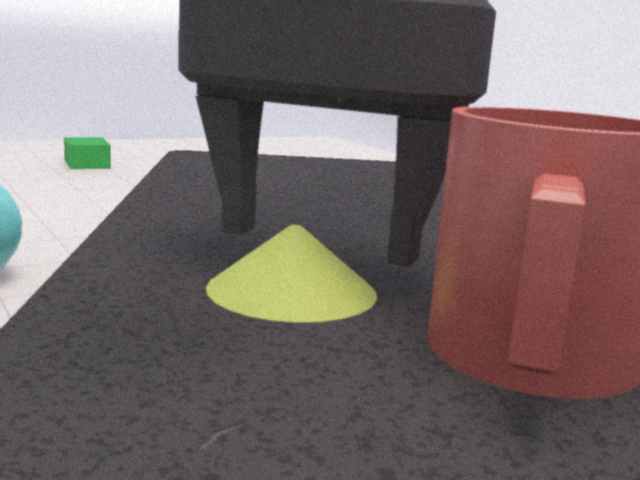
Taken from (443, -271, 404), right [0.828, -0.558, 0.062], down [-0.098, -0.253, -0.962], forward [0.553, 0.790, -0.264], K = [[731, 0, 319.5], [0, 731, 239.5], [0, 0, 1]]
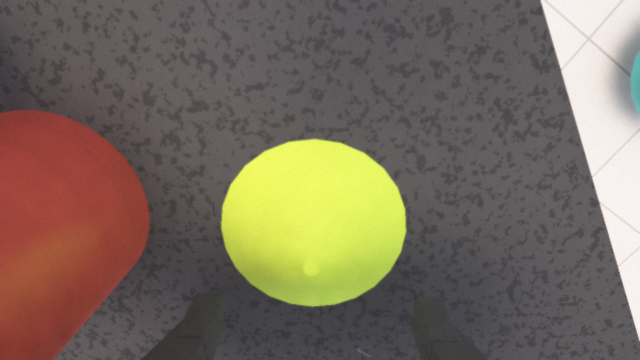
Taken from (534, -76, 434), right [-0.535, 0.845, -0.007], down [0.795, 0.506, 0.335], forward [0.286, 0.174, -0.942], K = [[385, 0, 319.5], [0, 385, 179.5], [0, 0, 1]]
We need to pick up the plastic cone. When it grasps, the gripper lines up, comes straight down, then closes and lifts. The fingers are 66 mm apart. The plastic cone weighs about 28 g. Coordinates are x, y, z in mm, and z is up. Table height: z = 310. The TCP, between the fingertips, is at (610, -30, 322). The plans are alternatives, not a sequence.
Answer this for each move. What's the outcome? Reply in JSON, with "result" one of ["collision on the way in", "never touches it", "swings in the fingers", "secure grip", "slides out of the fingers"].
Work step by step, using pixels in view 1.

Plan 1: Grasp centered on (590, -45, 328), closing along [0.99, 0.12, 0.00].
Open fingertips: (223, 259) and (357, 235)
Their height above the table: 18 mm
Way in: clear.
The fingers overlap it by 8 mm from their tips.
They meet a corner or a slope.
That's too steep for friction to hold.
Answer: {"result": "slides out of the fingers"}

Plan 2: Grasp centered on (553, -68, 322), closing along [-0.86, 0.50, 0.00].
Open fingertips: (135, 289) and (335, 296)
Their height above the table: 12 mm
Way in: clear.
Between the pads: nothing. They close 11 mm short of it.
Answer: {"result": "never touches it"}
